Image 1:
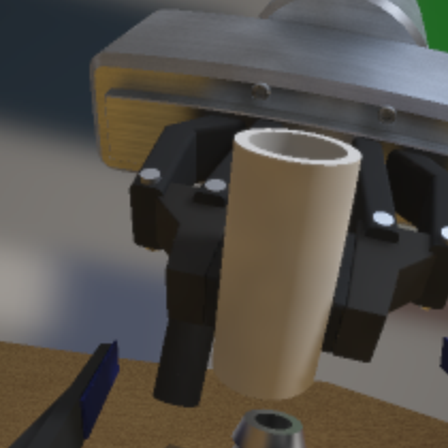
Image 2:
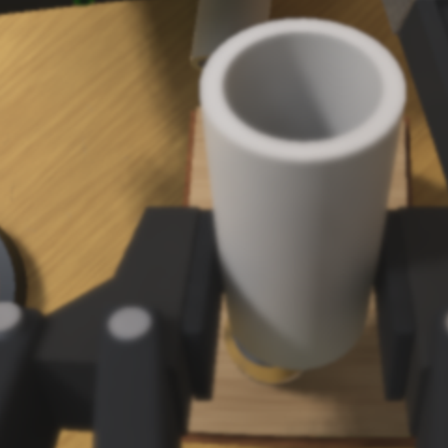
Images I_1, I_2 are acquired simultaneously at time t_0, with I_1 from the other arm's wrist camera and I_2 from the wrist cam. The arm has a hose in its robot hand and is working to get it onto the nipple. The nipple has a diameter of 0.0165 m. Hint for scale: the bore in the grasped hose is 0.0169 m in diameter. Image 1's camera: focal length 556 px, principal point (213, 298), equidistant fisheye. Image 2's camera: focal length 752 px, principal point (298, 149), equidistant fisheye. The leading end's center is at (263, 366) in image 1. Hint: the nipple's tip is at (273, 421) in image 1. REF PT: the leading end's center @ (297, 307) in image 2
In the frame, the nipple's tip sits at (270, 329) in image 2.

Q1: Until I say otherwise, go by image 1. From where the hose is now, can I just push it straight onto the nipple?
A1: Not yet. Tilt the hose's tail end 20° away from the viewer, pivoting on its leading end. Move the hose 4 mm to the right and 2 mm away from the viewer. Then guide it straight on.
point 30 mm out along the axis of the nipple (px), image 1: (301, 285)
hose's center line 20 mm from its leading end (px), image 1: (277, 282)
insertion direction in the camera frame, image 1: [-0.16, 0.97, 0.20]
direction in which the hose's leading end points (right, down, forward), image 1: [-0.08, 0.85, 0.51]
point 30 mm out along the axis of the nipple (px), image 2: (266, 296)
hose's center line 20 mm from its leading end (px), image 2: (299, 231)
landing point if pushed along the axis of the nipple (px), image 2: (296, 319)
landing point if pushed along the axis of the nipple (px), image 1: (253, 419)

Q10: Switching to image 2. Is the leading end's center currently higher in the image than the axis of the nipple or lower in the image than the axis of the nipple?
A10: higher

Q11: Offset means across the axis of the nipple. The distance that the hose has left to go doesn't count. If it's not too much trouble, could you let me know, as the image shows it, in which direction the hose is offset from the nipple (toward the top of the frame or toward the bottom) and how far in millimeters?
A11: Toward the top of the frame, 2 mm

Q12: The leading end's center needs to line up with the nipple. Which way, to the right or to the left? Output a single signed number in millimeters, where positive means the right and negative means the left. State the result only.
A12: -4

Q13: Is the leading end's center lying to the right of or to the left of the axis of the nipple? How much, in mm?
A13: 4 mm right
